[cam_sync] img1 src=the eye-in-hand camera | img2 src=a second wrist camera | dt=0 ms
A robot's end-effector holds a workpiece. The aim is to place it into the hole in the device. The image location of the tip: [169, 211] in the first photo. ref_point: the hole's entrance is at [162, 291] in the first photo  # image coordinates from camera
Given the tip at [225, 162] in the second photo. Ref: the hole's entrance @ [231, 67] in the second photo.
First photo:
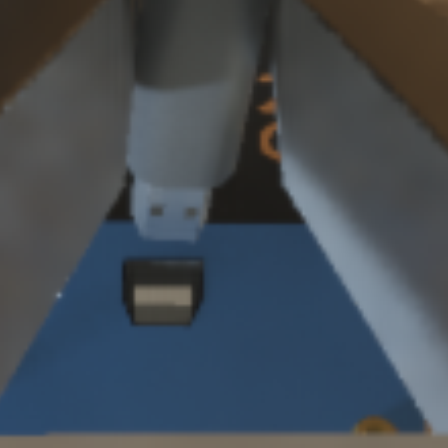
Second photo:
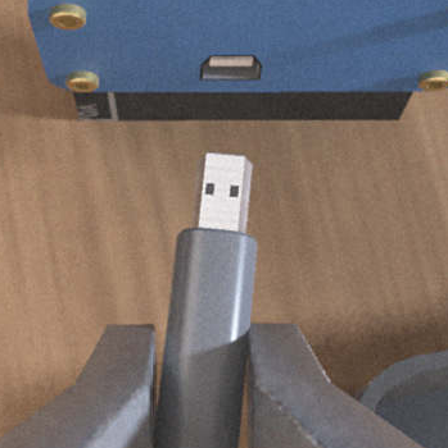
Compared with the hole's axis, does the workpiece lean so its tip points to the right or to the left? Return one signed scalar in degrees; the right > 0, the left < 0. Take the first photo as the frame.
-6
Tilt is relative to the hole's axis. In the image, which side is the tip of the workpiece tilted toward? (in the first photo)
Left
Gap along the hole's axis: 15.0 mm
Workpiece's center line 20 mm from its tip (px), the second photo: [211, 291]
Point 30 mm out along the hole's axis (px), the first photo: [155, 133]
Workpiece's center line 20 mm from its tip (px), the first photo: [187, 100]
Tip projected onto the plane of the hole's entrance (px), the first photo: [171, 285]
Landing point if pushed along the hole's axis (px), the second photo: [224, 70]
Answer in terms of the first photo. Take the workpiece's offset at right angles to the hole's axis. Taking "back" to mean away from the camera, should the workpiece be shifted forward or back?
forward
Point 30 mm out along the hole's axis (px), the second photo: [234, 258]
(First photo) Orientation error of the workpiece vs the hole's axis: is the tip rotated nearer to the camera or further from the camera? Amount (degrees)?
1 degree further
